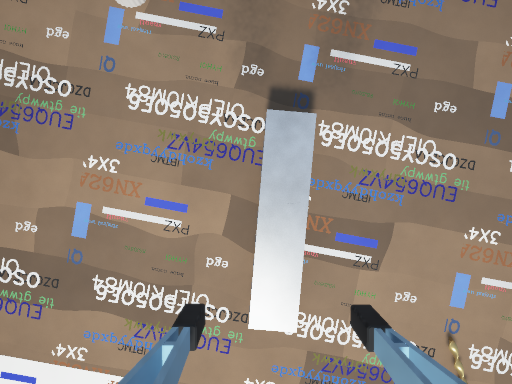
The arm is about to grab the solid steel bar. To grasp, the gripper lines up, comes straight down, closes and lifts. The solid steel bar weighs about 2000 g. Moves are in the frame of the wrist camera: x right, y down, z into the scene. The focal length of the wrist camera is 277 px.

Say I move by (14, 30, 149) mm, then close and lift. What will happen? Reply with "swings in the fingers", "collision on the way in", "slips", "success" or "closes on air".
swings in the fingers

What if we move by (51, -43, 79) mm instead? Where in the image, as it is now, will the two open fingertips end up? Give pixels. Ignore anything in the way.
(298, 204) and (384, 204)

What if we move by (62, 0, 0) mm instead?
(351, 314) and (495, 315)

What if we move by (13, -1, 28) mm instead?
(240, 289) and (356, 290)

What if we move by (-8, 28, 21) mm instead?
(197, 352) and (319, 353)

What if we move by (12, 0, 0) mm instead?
(233, 314) and (377, 315)

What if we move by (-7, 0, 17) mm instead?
(197, 298) and (323, 299)

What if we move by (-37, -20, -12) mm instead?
(103, 275) and (264, 276)

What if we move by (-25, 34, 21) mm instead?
(162, 363) and (284, 363)
